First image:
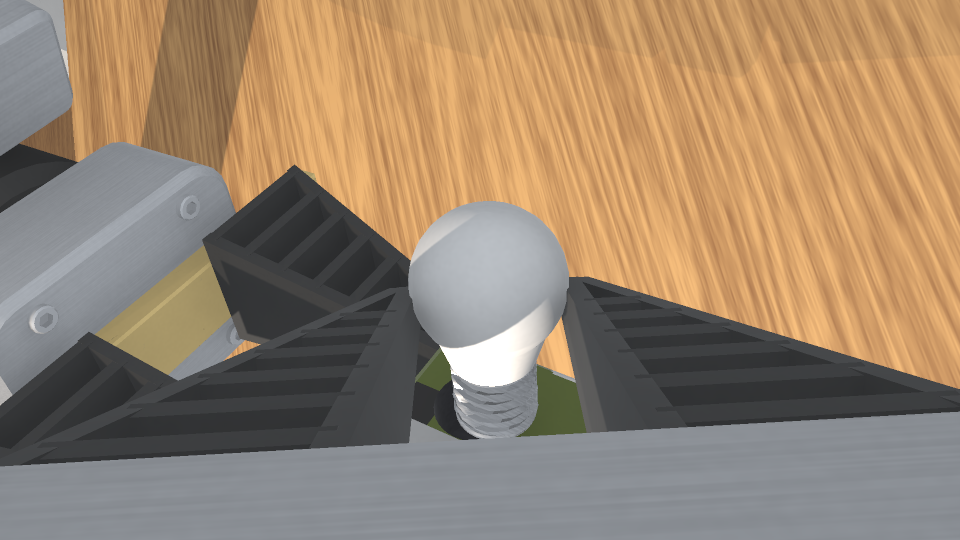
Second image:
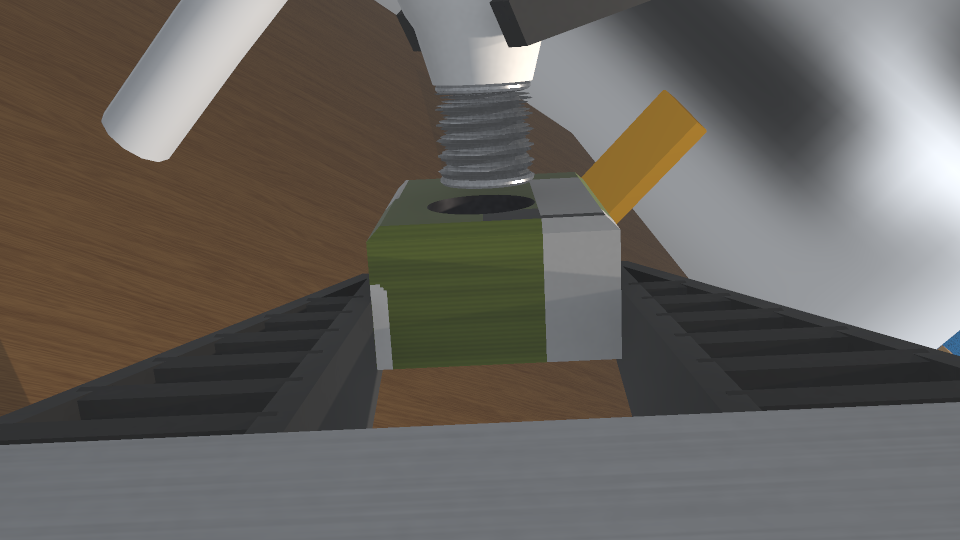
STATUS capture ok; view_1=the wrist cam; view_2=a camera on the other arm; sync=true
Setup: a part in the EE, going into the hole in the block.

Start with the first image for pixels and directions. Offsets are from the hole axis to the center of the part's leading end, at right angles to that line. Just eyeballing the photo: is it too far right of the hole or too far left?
It's too far right.

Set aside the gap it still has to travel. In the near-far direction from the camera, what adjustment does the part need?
Move it farther from the camera.

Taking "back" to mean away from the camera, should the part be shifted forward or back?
back

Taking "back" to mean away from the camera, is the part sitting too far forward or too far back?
too far forward
